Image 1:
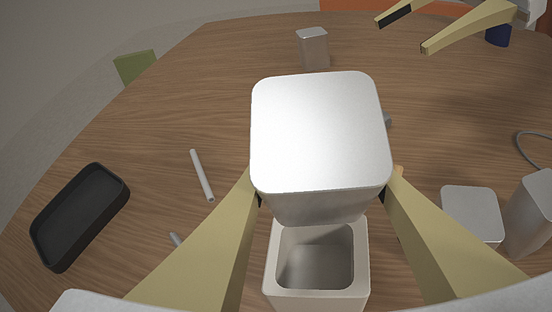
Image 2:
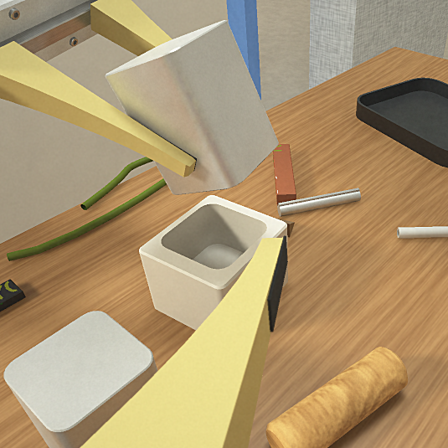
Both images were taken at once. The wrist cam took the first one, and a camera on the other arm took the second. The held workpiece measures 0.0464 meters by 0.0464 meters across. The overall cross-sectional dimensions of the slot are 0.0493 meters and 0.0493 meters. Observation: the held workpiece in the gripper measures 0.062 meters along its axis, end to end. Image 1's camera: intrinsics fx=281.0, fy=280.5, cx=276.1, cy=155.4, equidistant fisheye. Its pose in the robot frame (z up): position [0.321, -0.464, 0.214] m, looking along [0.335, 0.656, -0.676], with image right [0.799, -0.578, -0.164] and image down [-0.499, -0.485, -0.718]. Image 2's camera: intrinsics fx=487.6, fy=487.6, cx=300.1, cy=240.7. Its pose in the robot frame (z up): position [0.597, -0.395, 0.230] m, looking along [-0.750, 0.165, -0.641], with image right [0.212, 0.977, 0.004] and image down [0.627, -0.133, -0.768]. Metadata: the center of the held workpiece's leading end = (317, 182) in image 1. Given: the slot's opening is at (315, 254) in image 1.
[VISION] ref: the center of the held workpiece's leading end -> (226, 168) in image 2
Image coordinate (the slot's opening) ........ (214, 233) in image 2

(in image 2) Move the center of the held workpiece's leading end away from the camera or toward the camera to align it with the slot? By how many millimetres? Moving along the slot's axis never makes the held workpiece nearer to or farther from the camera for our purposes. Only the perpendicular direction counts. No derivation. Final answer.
Away, 13.6 mm
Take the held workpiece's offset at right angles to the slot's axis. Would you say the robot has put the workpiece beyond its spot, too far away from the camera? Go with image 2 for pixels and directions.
No
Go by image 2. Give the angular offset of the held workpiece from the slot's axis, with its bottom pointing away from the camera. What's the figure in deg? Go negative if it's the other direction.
-12.4
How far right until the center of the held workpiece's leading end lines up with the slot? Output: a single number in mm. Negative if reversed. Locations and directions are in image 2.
-10.4
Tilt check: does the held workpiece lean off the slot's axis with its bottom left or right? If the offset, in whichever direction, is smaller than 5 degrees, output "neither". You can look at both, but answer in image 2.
Right
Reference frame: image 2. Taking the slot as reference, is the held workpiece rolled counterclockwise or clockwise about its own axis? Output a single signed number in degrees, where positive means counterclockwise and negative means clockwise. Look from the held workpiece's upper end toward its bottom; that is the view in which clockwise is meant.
5.3
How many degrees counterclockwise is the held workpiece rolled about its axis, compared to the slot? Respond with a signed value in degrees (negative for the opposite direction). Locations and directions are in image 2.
5.3
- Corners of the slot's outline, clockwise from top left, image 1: (282, 222), (352, 222), (354, 289), (273, 287)
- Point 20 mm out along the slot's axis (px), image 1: (313, 239)
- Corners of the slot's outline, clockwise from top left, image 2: (154, 242), (209, 200), (272, 225), (222, 273)
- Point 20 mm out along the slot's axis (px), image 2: (211, 206)
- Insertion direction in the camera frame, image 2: [0.00, 0.77, 0.64]
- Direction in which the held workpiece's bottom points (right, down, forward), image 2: [0.36, 0.80, 0.49]
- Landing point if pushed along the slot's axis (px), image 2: (234, 246)
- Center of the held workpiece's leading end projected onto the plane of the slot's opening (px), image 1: (321, 232)
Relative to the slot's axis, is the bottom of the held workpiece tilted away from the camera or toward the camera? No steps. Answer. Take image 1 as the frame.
Away
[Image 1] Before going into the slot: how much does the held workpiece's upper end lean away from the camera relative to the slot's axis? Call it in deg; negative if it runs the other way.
-22.6
